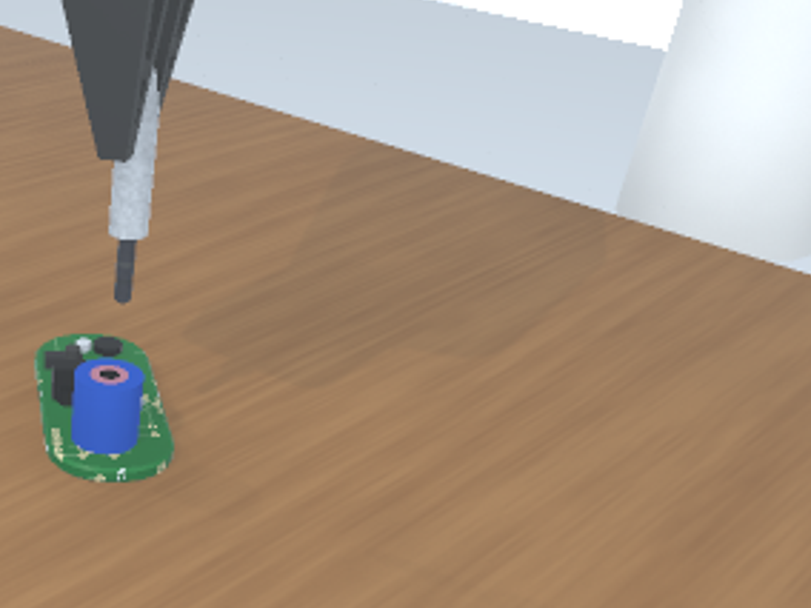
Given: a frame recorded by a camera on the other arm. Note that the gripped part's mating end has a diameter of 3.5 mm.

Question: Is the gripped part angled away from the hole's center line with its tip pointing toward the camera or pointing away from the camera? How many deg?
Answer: 0 degrees

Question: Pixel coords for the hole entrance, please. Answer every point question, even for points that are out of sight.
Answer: (109, 374)

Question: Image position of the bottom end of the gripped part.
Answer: (122, 300)

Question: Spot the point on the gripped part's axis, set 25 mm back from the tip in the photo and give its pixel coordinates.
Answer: (133, 175)

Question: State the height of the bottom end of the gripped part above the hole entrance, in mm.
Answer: 17.1 mm

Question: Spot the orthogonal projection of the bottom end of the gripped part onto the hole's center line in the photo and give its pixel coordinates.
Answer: (115, 298)

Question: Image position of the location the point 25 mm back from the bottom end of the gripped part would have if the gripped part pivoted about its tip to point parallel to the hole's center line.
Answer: (133, 175)

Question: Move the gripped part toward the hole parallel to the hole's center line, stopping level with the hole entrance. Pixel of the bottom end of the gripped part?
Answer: (115, 377)

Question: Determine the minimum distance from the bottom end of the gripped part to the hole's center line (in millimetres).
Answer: 1.7 mm
